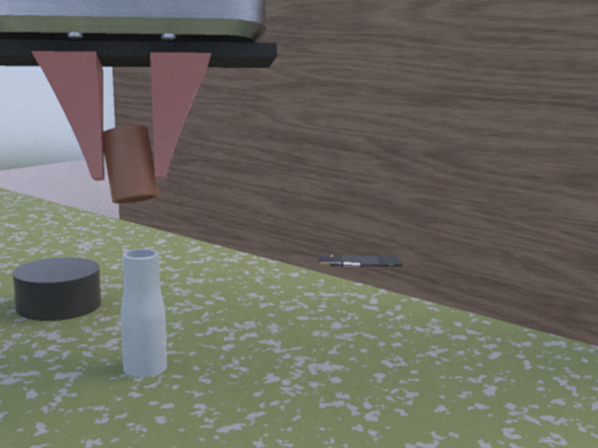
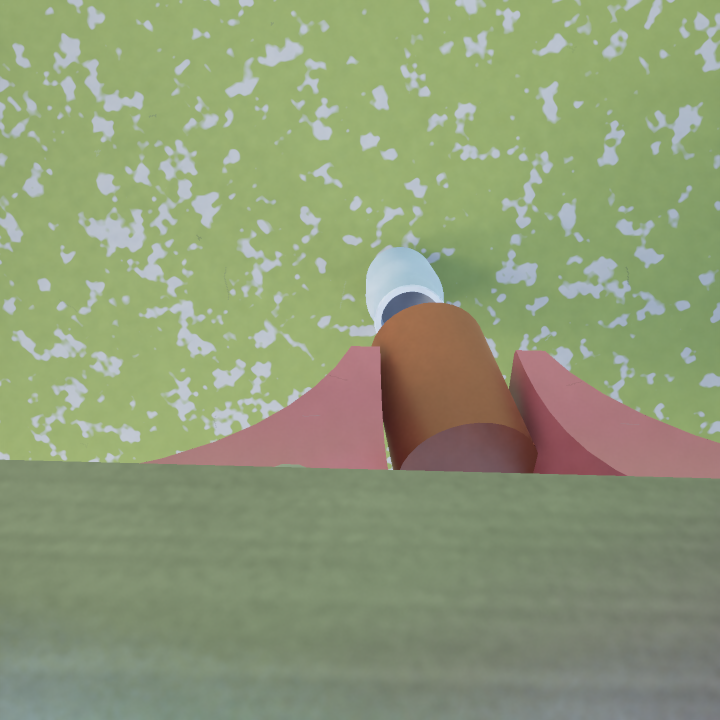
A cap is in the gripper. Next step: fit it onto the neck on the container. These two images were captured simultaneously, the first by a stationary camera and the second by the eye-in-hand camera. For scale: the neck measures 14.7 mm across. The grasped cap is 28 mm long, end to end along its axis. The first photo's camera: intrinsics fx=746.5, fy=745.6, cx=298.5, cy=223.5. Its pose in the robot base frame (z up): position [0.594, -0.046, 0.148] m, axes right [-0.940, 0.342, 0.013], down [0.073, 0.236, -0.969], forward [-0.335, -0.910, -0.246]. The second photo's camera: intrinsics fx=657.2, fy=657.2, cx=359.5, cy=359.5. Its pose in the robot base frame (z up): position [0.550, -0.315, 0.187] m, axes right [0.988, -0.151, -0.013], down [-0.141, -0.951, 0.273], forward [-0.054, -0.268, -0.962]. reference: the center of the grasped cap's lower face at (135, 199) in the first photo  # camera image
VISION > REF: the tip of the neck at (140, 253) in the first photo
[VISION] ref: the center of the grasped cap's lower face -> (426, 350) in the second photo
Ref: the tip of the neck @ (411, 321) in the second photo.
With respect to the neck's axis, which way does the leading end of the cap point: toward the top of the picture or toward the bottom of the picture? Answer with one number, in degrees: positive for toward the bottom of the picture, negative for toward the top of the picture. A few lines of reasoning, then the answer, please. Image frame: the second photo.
Leading end at (426, 350)
20 mm back along its center line: (454, 433)
If it were straight, that would be at (439, 389)
The difference has a component of 48.0 px toward the bottom of the picture
At about 6.89 px/mm, that's 48.0 / 6.89 = 7.0 mm
Its back end leans asin(7.0 / 20) = 20° that way, so its leading end points toward the top of the picture
Answer: -20
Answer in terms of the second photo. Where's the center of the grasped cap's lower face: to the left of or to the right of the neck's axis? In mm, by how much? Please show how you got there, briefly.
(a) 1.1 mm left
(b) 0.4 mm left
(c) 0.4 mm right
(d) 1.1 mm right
Leading end at (426, 350), neck at (411, 321)
Gap along the axis ≈ 22.9 mm
Pushed straight on, it lands at (417, 320)
Its miss has a component of 5.4 px to the right
Scale that way ≈ 5.08 px/mm
Offset = 5.4 / 5.08 = 1.1 mm
Answer: d
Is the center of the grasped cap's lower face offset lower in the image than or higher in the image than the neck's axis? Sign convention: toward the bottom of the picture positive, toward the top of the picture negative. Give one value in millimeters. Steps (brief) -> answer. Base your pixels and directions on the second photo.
Leading end at (426, 350), neck at (411, 321)
Gap along the axis ≈ 22.9 mm
Pushed straight on, it lands at (417, 320)
Its miss has a component of 1.5 px toward the top of the picture
Scale that way ≈ 4.97 px/mm
Offset = 1.5 / 4.97 = 0.3 mm
Answer: -0.3
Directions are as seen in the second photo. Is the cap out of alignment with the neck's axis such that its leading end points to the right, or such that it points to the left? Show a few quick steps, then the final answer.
Leading end at (426, 350)
20 mm back along its center line: (454, 433)
If it were straight, that would be at (439, 389)
The difference has a component of 17.6 px to the right
At about 7.34 px/mm, that's 17.6 / 7.34 = 2.4 mm
Its back end leans asin(2.4 / 20) = 7° that way, so its leading end points to the left
Answer: left
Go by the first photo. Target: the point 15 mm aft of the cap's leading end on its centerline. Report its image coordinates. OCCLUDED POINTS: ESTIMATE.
(129, 163)
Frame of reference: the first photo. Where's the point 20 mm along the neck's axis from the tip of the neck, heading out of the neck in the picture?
(138, 206)
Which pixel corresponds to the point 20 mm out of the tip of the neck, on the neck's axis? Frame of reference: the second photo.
(418, 347)
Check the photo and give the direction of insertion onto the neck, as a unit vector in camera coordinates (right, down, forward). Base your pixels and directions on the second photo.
[0.01, -0.27, 0.96]
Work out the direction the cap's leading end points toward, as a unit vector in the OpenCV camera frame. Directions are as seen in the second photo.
[-0.11, -0.59, 0.80]
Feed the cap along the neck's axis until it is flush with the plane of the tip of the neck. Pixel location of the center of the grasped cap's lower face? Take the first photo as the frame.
(137, 253)
